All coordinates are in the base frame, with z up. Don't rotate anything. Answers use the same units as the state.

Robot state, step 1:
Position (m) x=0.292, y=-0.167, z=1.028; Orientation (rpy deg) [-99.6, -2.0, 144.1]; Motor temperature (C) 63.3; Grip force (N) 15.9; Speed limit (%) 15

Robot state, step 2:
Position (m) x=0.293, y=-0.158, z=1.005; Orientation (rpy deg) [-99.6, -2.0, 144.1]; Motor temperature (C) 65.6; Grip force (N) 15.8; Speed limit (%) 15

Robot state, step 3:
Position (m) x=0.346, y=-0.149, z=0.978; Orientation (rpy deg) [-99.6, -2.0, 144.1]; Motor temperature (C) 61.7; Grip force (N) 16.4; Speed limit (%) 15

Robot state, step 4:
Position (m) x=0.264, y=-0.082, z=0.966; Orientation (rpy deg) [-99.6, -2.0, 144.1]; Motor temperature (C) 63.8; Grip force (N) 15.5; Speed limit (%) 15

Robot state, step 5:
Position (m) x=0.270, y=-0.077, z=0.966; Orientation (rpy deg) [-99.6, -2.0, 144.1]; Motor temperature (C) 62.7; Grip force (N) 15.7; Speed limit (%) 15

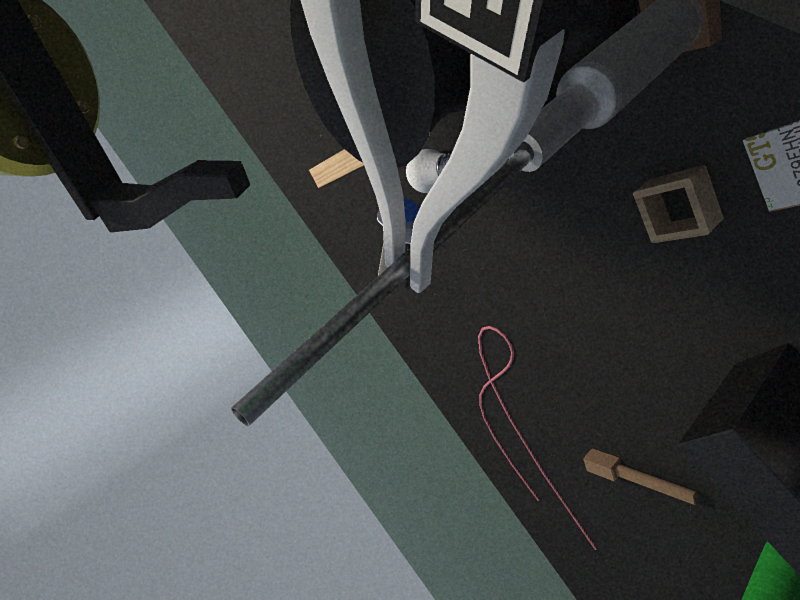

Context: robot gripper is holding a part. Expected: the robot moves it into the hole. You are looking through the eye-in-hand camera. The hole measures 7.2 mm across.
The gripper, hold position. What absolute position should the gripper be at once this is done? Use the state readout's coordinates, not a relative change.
x=0.270, y=-0.077, z=0.966
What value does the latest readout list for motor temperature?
62.7 C
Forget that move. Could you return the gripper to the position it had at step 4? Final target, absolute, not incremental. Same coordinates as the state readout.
x=0.264, y=-0.082, z=0.966
